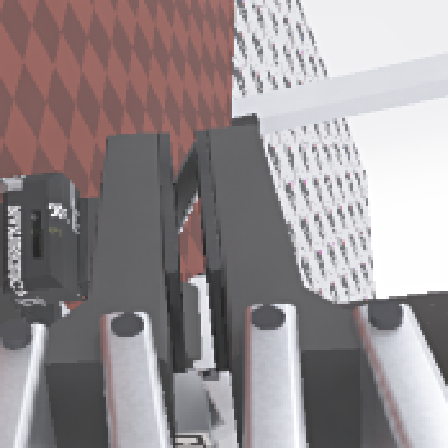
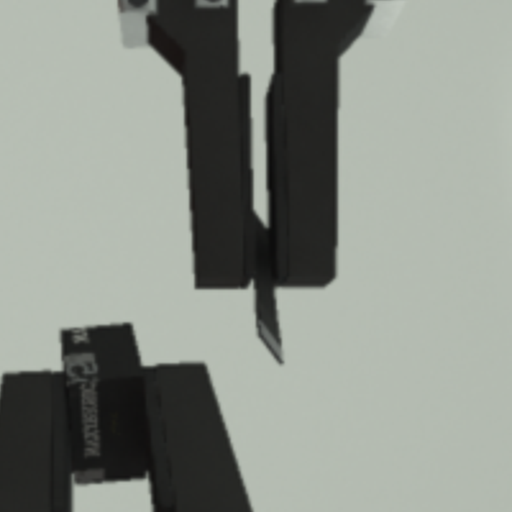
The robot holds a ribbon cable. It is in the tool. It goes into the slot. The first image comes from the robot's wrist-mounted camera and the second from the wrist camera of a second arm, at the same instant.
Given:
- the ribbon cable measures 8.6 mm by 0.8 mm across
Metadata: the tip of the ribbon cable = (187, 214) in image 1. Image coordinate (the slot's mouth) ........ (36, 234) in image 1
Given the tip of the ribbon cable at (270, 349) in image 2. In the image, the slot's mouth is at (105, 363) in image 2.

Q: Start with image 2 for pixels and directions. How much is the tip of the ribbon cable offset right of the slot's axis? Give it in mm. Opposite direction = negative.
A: 30.0
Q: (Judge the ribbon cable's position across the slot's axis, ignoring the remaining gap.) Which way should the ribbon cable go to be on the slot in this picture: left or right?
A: left
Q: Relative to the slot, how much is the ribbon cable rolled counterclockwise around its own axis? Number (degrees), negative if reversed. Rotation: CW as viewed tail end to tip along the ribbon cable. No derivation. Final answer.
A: -31
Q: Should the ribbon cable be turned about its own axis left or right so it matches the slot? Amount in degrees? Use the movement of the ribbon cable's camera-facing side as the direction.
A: 31 degrees right
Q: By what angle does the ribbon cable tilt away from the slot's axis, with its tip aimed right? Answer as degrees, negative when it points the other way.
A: -10
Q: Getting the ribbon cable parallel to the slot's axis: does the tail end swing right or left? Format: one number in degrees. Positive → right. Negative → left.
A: -10
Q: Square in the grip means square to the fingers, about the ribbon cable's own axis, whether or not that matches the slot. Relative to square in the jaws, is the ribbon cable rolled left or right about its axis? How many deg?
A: 31 degrees left
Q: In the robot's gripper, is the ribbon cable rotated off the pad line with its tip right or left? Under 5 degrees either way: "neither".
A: neither
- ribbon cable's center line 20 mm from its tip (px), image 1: (186, 192)
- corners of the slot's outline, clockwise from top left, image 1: (31, 211), (40, 210), (42, 257), (33, 258)
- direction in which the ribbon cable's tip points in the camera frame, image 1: [0.12, 0.34, 0.93]
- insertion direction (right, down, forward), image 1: [0.29, 0.37, 0.88]
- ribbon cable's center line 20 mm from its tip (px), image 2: (264, 283)
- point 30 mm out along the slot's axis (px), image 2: (87, 274)
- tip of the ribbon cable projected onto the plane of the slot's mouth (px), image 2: (271, 350)
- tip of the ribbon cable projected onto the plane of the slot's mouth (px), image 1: (187, 215)
